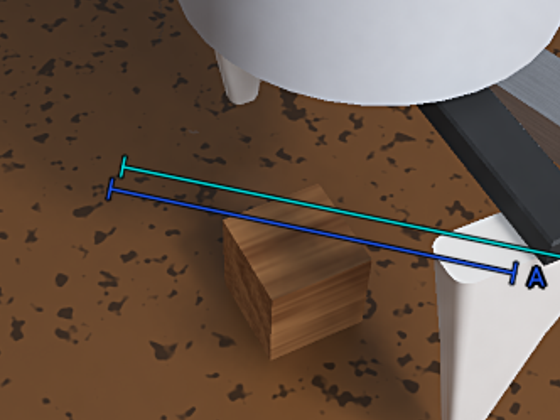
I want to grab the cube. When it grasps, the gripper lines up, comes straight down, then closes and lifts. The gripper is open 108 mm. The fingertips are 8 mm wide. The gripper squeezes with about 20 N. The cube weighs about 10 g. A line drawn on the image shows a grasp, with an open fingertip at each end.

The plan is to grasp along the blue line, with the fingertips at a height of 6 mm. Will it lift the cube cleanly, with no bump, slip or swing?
No
